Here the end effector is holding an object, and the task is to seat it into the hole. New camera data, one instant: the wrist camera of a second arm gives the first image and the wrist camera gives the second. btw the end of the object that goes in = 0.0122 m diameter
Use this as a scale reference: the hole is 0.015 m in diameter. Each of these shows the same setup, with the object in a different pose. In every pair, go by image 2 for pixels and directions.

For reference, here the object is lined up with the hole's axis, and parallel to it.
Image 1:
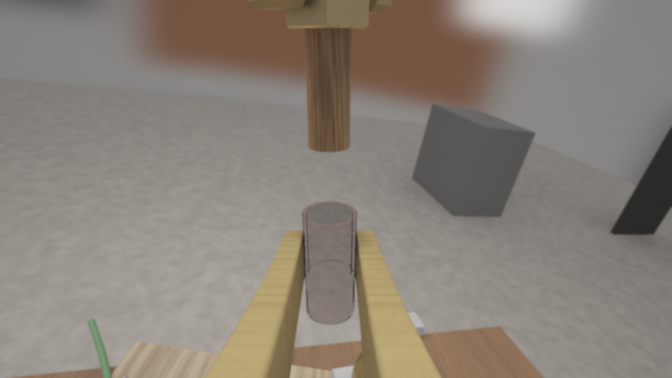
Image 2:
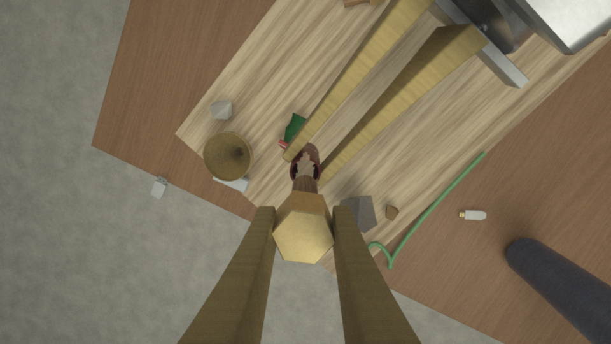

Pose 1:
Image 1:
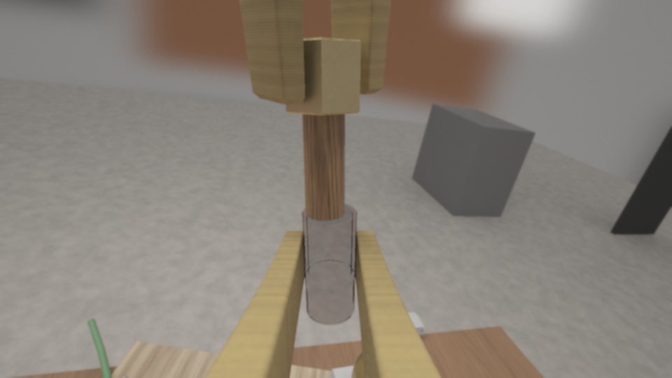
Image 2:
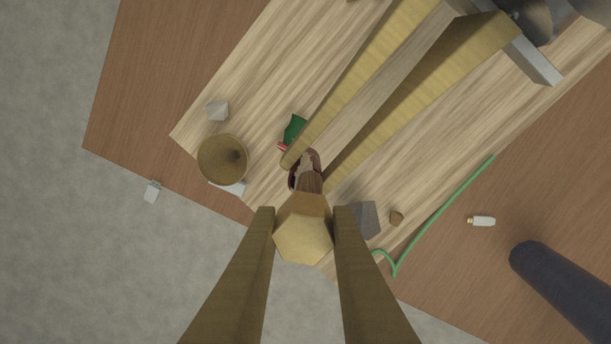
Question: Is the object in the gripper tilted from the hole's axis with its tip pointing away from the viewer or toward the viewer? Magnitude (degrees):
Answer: toward, 4.2°
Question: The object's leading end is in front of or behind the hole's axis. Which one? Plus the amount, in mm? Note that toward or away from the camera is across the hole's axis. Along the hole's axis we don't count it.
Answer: in front, 0.7 mm
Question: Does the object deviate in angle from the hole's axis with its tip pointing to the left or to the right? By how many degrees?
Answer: right, 3.2°
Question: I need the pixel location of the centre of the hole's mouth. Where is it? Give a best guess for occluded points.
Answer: x=305, y=182
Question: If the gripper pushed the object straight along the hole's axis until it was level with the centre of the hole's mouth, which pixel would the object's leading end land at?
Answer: x=310, y=181
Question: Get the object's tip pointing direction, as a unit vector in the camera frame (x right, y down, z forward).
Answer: [0.06, -0.38, 0.92]
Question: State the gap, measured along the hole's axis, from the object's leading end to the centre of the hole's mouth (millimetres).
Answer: 1.0 mm
